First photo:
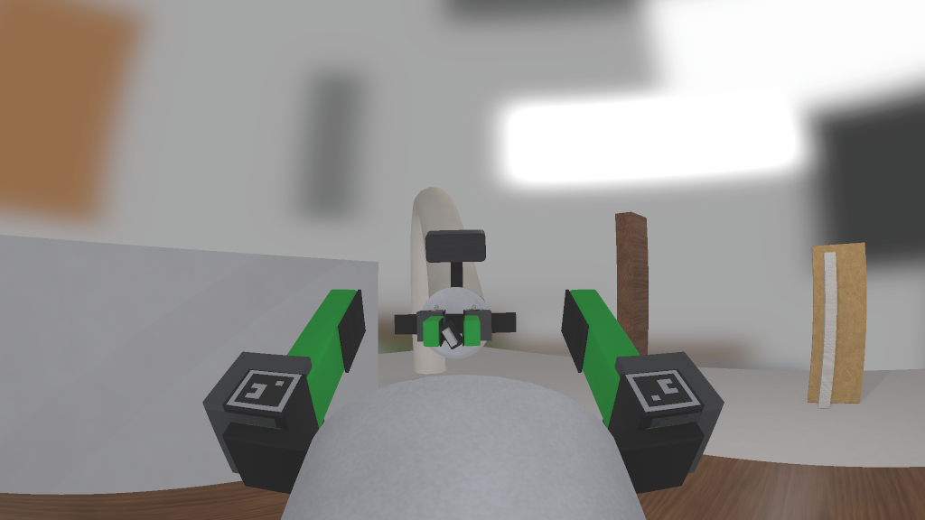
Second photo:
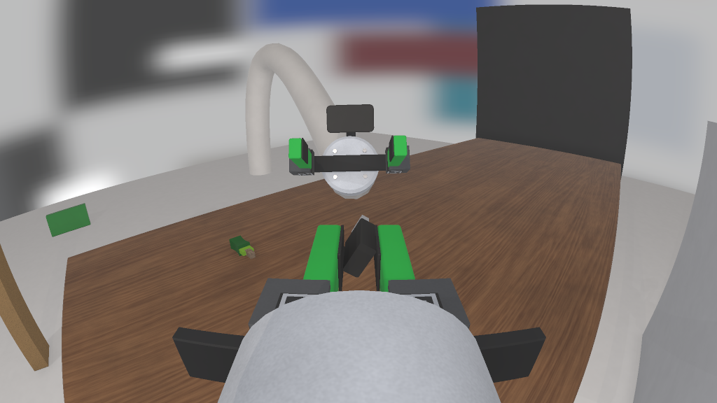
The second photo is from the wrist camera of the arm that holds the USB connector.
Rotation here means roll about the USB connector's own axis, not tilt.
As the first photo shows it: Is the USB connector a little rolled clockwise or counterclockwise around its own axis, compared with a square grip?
Counterclockwise

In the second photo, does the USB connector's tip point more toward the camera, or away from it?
Away
